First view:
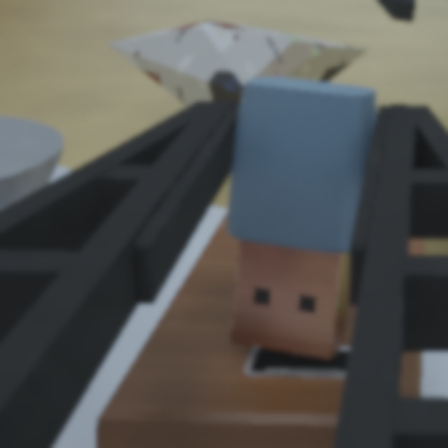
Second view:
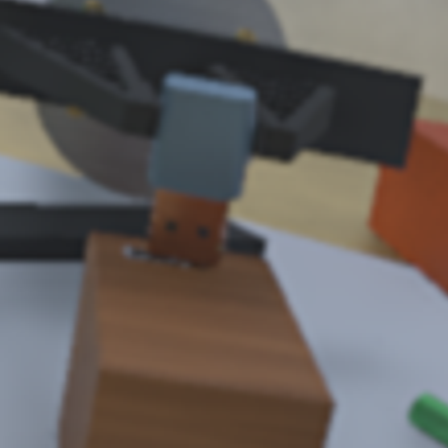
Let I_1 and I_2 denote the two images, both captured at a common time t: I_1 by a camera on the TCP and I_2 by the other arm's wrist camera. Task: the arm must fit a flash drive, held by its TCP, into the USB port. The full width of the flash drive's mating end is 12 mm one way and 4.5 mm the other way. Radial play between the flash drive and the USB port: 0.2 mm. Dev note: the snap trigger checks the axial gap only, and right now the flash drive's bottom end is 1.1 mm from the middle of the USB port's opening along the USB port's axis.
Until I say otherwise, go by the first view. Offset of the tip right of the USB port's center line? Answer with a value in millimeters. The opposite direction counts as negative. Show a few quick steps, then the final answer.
Tip at (287, 343), USB port at (310, 361)
Gap along the axis ≈ 1.1 mm
Pushed straight in, it lands at (287, 353)
Its miss has a component of 23.7 px left
Scale that way ≈ 9.11 px/mm
Offset = 23.7 / 9.11 = 2.6 mm
So: -2.6
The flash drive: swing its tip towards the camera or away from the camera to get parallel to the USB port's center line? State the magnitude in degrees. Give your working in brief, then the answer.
If it were straight, the flash drive would be seen about 61° from end-on
It's seen about 66° from end-on
Its tail end leans 66 - 61 = 5° away from the camera, so its tip points towards the camera
So: 5 degrees away
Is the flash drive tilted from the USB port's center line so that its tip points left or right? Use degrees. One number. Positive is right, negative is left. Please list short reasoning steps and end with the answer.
Tip at (287, 343)
20 mm back along its center line: (303, 166)
If it were straight, that would be at (294, 170)
The difference has a component of 8.9 px right
At about 9.1 px/mm, that's 8.9 / 9.1 = 1.0 mm
Its tail end leans asin(1.0 / 20) = 3° that way, so its tip points left
So: -3
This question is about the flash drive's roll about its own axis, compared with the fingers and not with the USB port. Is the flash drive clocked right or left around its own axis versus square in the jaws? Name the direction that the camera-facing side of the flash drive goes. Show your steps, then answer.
Across its tip, its midline runs from (237, 335) to (338, 352)
Square in the fingers, that would run from (233, 340) to (340, 347)
So it's rolled about 12° left
So: Left
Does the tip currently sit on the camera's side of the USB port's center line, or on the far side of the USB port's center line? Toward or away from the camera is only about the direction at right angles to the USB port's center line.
Far side
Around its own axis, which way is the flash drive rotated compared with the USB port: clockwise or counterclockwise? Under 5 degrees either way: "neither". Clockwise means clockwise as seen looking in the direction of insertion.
Clockwise
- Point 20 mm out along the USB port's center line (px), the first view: (317, 186)
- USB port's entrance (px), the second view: (165, 258)
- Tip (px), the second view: (184, 257)
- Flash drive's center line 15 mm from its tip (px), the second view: (197, 171)
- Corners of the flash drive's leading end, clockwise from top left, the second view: (151, 245), (221, 259), (217, 268), (146, 254)
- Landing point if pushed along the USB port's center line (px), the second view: (183, 263)
